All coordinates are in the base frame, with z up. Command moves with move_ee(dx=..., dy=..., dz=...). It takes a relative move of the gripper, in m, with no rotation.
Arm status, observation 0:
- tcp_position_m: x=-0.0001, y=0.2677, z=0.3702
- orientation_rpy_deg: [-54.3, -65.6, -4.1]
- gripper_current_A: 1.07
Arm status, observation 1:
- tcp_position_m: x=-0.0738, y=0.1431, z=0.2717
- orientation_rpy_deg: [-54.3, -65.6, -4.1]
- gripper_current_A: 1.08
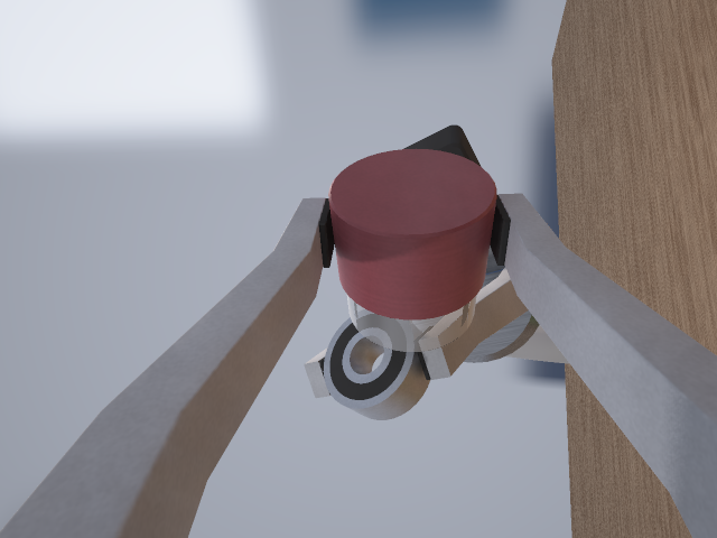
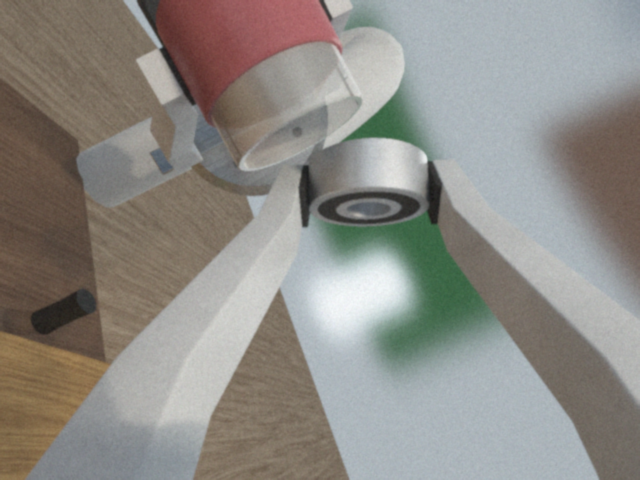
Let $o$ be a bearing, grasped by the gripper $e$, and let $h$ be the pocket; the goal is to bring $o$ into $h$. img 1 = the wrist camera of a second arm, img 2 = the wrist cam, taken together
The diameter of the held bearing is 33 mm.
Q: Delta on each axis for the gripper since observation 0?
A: x=-0.0737, y=-0.1246, z=-0.0985
